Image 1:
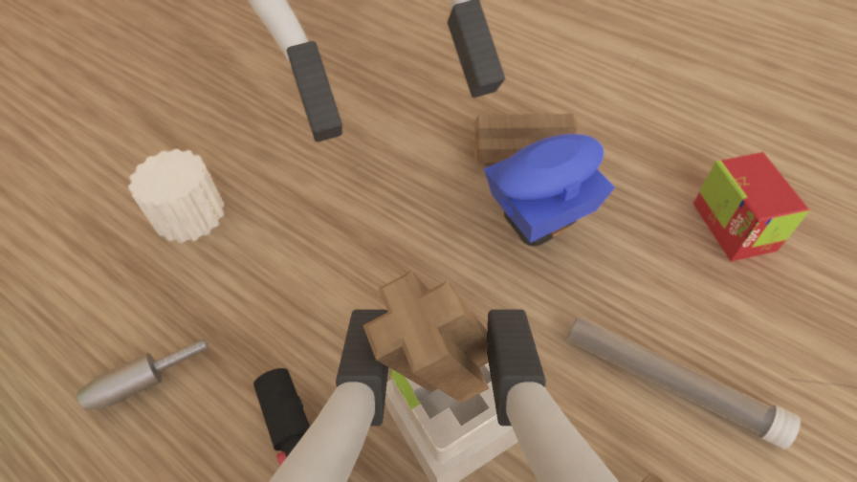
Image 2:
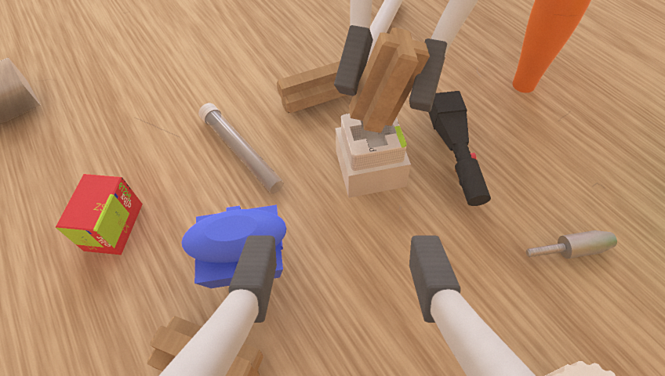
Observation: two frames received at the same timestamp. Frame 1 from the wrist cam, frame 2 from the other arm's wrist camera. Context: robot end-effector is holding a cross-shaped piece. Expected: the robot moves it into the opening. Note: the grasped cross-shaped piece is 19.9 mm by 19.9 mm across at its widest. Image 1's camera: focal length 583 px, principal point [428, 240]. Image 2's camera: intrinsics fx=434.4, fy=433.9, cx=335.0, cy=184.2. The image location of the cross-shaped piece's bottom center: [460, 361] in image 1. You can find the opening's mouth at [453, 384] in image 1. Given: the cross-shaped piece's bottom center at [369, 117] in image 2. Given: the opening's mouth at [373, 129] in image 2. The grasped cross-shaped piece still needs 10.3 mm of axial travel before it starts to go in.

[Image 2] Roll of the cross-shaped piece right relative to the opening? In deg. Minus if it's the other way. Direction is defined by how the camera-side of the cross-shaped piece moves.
-10
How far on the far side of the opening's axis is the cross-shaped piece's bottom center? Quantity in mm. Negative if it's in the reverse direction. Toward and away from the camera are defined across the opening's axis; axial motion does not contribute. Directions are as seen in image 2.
-1.7
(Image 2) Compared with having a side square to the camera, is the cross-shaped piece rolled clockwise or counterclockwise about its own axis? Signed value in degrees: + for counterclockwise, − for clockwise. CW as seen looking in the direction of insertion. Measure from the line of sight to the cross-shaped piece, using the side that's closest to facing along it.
23
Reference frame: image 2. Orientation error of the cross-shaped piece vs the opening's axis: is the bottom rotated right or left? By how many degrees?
Left, 18 deg
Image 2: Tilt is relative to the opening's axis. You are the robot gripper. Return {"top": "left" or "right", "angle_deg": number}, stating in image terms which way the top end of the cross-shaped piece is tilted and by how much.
{"top": "right", "angle_deg": 18}
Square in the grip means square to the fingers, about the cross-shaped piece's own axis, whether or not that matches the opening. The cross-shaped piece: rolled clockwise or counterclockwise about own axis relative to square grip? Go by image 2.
Counterclockwise
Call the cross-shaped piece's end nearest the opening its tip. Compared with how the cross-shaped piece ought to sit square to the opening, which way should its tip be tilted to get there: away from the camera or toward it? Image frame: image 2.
Away from the camera
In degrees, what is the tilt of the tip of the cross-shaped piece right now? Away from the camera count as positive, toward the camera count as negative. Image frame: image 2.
-7°
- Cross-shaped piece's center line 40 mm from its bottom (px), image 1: [411, 319]
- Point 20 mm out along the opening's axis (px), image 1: [454, 353]
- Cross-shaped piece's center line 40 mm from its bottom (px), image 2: [405, 44]
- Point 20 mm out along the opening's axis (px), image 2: [375, 100]
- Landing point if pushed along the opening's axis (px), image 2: [368, 132]
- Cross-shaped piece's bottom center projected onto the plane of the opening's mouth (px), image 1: [459, 377]
